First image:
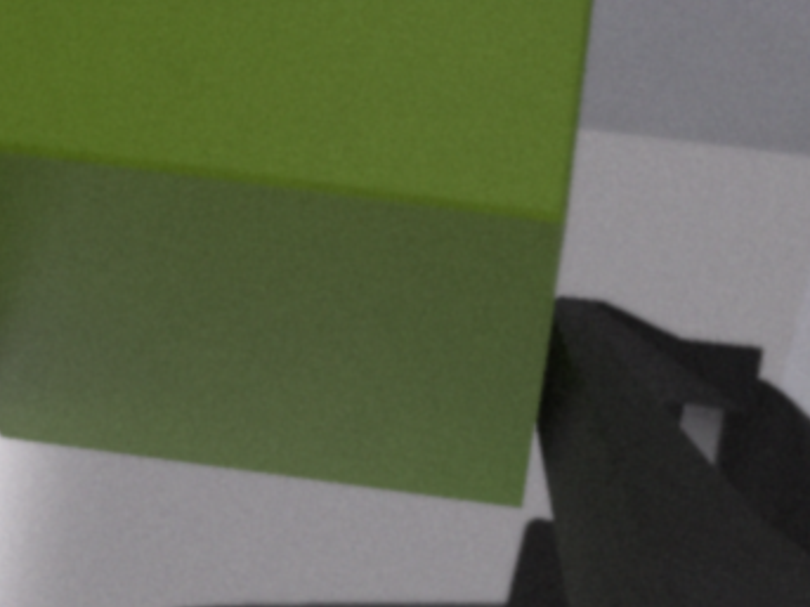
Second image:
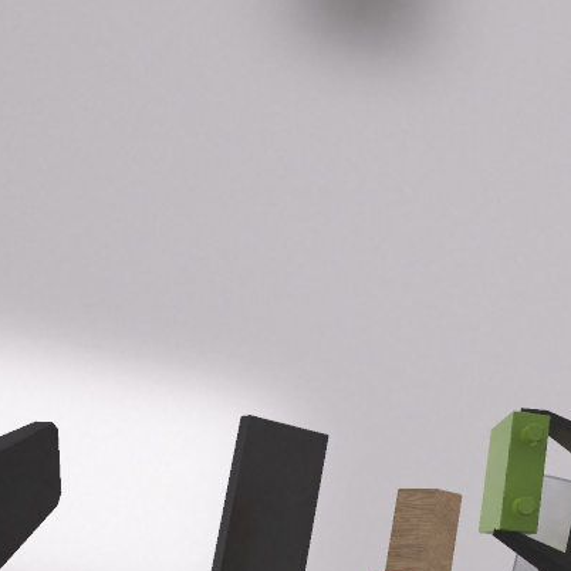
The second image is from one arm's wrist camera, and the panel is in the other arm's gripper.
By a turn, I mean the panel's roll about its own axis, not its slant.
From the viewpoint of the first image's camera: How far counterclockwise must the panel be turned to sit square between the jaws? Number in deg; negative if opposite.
6

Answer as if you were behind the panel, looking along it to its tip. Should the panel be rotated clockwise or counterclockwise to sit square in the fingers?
Counterclockwise

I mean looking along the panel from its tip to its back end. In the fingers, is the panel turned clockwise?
No
